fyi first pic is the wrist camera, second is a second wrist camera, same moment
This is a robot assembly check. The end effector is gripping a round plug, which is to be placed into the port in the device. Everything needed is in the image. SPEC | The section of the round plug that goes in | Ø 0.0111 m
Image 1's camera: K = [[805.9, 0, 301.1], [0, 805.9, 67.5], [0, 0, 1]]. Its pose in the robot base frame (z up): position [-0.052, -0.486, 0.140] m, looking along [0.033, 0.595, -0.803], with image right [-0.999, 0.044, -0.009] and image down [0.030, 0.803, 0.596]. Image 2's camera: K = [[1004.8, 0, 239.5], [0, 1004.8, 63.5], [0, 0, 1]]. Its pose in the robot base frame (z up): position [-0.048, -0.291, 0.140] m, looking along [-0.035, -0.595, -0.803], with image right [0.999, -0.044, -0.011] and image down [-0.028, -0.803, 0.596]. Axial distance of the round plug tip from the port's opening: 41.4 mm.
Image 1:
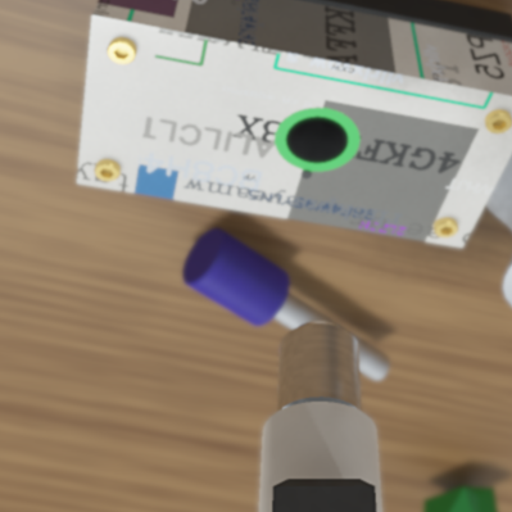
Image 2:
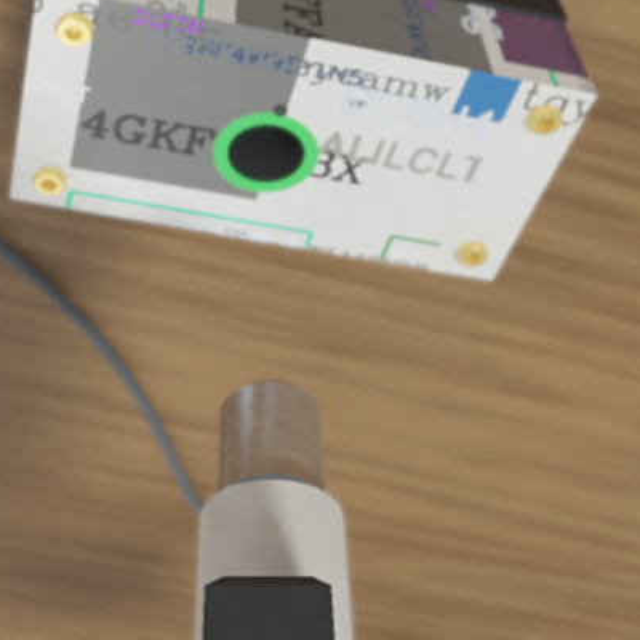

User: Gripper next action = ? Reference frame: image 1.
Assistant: It's lined up and straight, so push it straight in.
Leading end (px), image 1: (318, 337)
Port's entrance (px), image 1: (317, 140)
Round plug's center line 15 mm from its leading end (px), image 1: (319, 441)
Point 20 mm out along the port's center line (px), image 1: (317, 222)
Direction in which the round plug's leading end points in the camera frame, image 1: [0.01, -0.60, 0.80]
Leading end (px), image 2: (270, 400)
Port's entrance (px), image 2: (266, 153)
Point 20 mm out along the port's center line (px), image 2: (267, 257)
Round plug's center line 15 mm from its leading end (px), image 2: (271, 529)
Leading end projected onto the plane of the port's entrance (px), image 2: (266, 153)
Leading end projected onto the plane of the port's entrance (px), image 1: (316, 140)
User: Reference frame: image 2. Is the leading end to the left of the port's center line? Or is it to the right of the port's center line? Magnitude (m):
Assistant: 0.0000 m
